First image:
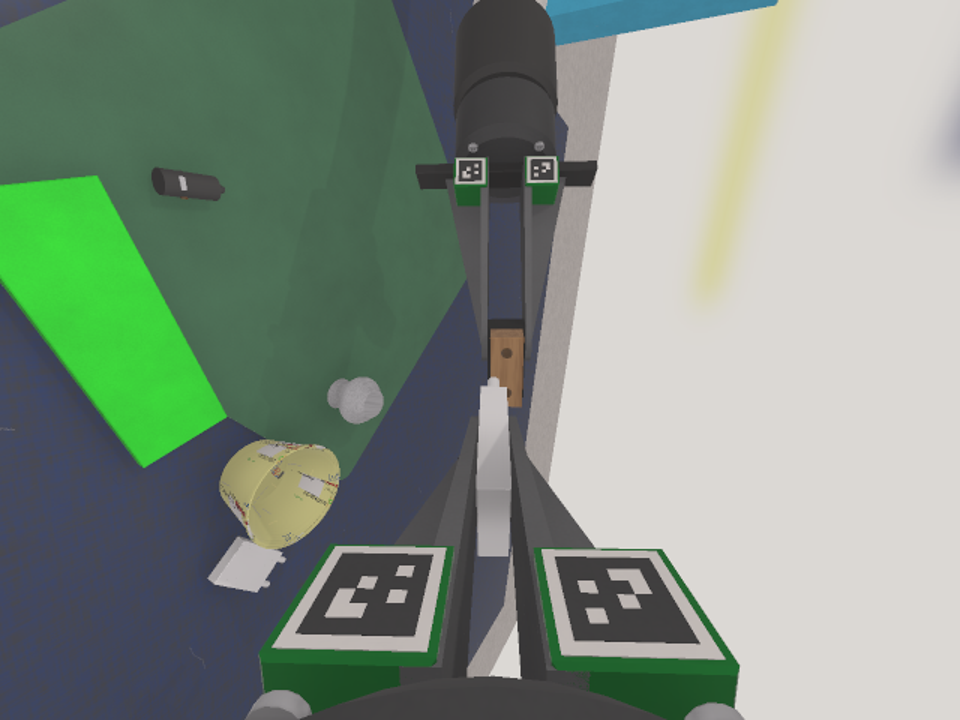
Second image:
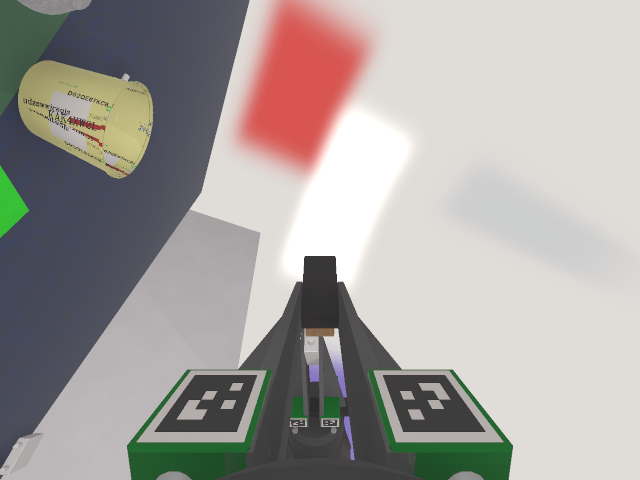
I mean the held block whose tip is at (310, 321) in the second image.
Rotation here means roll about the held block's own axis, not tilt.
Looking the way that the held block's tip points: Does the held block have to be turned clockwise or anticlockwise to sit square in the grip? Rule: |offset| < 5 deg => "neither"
neither
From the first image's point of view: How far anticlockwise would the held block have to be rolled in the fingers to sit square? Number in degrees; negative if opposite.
0
